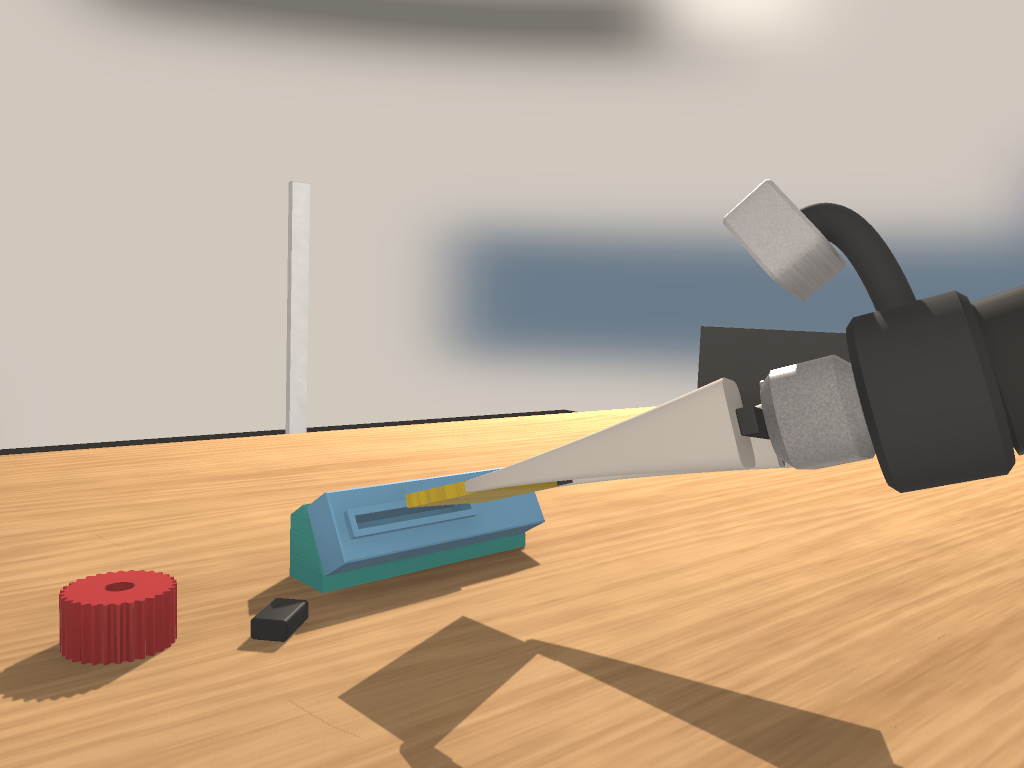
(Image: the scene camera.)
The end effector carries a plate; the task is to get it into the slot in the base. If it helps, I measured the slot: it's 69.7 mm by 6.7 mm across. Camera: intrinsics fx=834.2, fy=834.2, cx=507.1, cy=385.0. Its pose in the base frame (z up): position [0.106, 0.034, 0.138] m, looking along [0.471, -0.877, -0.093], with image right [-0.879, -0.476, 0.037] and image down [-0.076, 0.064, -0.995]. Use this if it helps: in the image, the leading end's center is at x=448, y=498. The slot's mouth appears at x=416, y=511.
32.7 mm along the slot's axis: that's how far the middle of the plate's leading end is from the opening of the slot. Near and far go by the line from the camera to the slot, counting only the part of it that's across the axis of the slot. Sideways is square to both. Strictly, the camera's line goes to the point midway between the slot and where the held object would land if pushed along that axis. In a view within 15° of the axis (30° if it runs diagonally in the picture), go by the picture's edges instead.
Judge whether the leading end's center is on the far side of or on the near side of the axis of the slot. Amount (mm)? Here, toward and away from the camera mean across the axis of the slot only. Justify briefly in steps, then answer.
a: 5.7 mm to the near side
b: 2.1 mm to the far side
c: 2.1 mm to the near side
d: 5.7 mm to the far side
Leading end at x=448, y=498, slot at x=416, y=511
Gap along the axis ≈ 32.7 mm
Pushed straight in, it lands at x=412, y=521
Its miss has a component of 9.2 px to the near side
Scale that way ≈ 1.62 px/mm
Offset = 9.2 / 1.62 = 5.7 mm
=> a
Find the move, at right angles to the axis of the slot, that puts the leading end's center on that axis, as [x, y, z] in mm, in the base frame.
[0.8, -5.0, 3.9]
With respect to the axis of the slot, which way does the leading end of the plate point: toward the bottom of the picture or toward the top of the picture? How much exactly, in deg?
up, 17°
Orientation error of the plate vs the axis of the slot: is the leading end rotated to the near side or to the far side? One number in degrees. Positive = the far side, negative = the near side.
-16
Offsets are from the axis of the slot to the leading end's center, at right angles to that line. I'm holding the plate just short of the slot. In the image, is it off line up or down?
down
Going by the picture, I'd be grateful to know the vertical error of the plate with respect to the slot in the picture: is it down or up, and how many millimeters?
Down, 2.9 mm
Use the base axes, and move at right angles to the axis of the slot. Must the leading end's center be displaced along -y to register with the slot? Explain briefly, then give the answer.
Move toward the bottom of the picture ≈ -2.9 mm, along [-0.57, -0.14, -0.81]
Move to the far side ≈ 5.7 mm, along [-0.15, -0.95, 0.27]
y: -2.9 × -0.14 + 5.7 × -0.95 = -5.0 mm
=> yes
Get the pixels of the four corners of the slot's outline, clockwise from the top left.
x=355, y=515, x=468, y=496, x=472, y=508, x=358, y=528
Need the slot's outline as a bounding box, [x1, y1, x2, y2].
[355, 496, 472, 528]
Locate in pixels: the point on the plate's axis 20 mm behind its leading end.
x=485, y=490
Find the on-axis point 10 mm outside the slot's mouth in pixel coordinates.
x=427, y=504
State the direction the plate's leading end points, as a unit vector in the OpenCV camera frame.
[-0.86, 0.24, 0.44]
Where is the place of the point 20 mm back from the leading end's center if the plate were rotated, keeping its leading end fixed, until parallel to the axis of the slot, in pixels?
x=473, y=483
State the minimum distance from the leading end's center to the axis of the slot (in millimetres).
6.4 mm
